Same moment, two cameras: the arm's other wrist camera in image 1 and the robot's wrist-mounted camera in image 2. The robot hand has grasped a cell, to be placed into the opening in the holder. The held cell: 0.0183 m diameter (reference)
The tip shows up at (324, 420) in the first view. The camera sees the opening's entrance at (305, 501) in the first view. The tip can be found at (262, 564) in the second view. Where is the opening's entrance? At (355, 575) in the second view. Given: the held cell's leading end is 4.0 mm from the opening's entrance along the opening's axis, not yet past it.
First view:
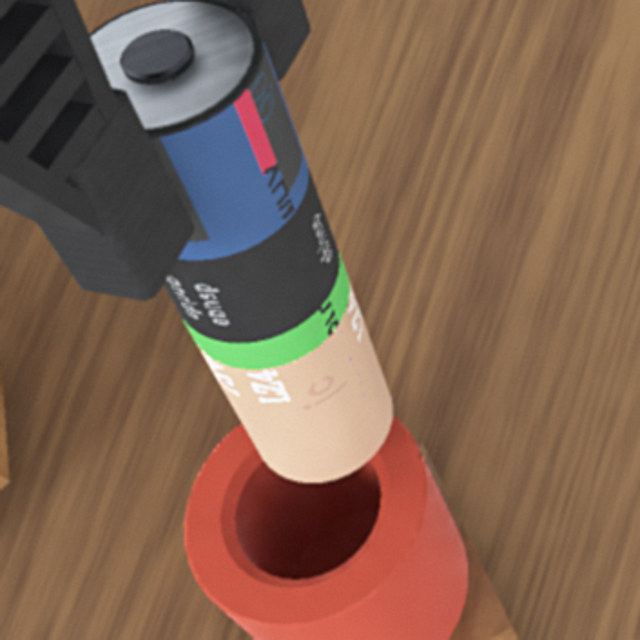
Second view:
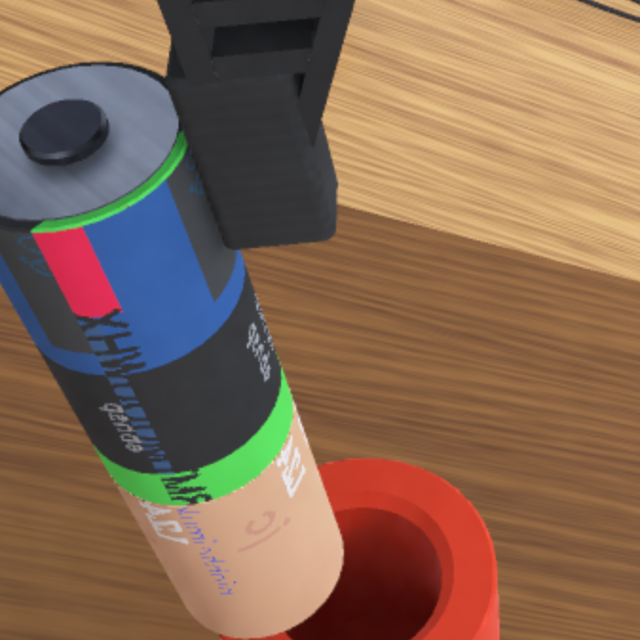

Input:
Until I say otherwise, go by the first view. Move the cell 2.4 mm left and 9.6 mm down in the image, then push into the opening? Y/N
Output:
No. Swing the cell's tail end 3.7 degrees down in the image, pivoting on its tip. Then make that move, and guide it straight in.
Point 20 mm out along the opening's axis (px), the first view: (258, 437)
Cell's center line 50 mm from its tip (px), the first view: (211, 172)
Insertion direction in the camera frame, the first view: [0.08, 0.59, 0.81]
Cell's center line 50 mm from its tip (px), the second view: (127, 270)
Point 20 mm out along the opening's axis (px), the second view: (336, 482)
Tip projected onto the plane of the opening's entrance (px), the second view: (267, 581)
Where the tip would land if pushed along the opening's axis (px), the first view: (332, 433)
